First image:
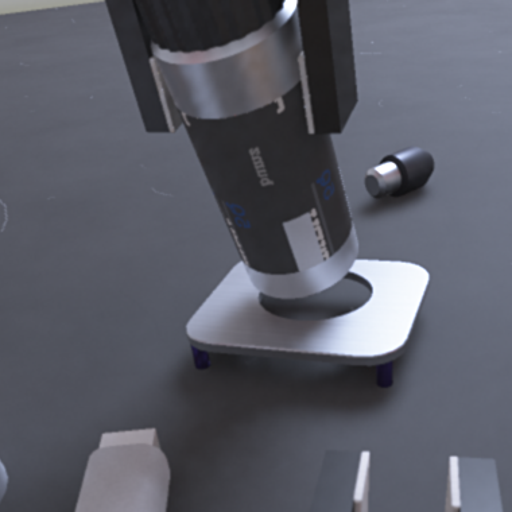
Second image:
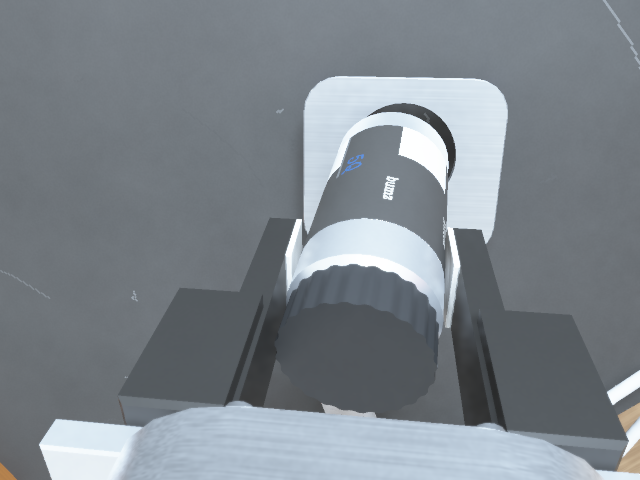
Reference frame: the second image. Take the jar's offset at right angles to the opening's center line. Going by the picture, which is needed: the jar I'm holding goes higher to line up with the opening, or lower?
lower
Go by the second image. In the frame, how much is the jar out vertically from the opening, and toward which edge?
1 mm, toward the top edge
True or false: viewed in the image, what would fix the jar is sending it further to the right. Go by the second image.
True
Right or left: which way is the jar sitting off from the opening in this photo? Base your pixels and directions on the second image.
left
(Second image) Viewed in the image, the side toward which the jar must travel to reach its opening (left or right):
Right
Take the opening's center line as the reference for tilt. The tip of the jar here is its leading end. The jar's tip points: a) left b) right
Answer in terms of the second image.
b
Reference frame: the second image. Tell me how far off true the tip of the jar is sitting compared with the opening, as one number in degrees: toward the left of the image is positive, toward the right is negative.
-6°
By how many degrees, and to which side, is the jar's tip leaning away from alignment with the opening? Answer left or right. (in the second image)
6 degrees, right
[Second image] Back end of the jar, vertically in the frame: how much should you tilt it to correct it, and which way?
18°, up
